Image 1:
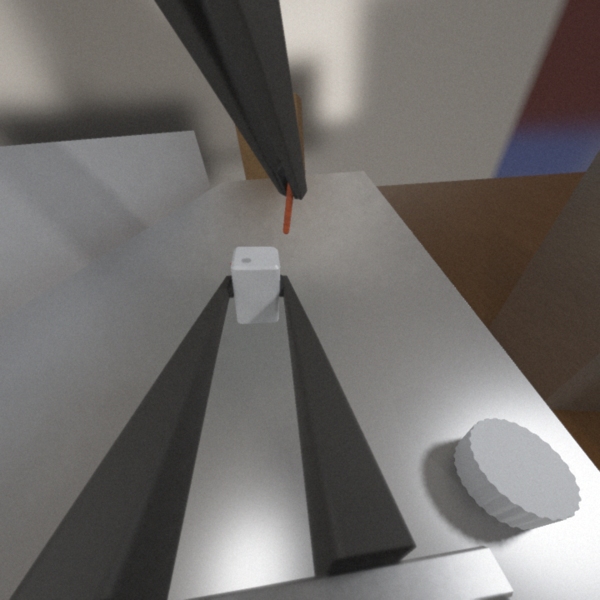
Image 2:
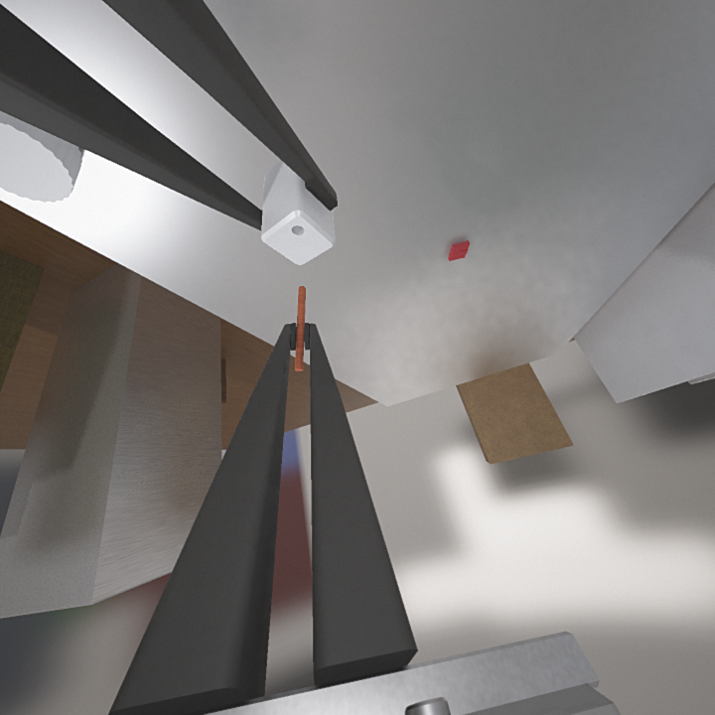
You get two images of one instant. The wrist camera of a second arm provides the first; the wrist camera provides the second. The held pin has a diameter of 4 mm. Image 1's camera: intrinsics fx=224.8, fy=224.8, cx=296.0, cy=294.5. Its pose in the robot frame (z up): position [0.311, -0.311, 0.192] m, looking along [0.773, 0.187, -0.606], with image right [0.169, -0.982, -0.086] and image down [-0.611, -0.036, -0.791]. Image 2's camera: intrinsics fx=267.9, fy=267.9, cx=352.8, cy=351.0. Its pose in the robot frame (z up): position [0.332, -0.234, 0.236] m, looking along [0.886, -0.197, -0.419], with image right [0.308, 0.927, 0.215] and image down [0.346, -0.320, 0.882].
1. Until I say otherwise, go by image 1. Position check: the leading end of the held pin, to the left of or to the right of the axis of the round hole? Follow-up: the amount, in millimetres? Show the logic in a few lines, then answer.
Tip at (285,234), round hole at (246,260)
Gap along the axis ≈ 4.6 mm
Pushed straight in, it lands at (285,240)
Its miss has a component of 39.0 px right
Scale that way ≈ 1.74 px/mm
Offset = 39.0 / 1.74 = 22.4 mm
Answer: 22.4 mm right

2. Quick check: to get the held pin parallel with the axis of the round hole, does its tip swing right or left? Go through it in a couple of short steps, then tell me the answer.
Tip at (285,234)
20 mm back along its center line: (289,200)
If it were straight, that would be at (287,200)
The difference has a component of 2.3 px right
At about 1.76 px/mm, that's 2.3 / 1.76 = 1.3 mm
Its rear end leans asin(1.3 / 20) = 4° that way, so its tip points left
Answer: right

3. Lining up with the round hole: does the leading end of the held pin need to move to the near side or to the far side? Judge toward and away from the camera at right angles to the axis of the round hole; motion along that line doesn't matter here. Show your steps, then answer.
Image 1: tip at (285,234), round hole at (246,260)
Image 2: tip at (302,286), round hole at (297,230)
Let g be the gap along the axis, d the offset away from image 1's camera, and s the offset to the right in image 1
s ≈ 22.5 mm
In image 1 it looks 15.3 mm out along the axis: 0.88 g + 0.47 d - 0.05 s = 15.3
In image 2 it looks 1.9 mm across the axis (right is positive): 0.69 d - 0.72 s = 1.9
Solving: g = 4.7 mm, d = 26.2 mm
Answer: near side
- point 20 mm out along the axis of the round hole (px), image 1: (243,223)
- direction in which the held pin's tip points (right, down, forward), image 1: [-0.14, 0.79, 0.59]
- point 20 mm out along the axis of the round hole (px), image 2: (298,268)
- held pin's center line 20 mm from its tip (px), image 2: (300,319)
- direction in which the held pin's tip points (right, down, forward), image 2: [-0.03, -0.95, 0.32]
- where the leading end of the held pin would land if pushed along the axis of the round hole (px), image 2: (302,279)

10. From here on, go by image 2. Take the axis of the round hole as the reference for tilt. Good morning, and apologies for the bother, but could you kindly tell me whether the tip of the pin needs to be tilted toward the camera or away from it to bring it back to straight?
Away

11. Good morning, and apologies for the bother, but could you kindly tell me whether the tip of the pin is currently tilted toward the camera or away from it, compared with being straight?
Toward
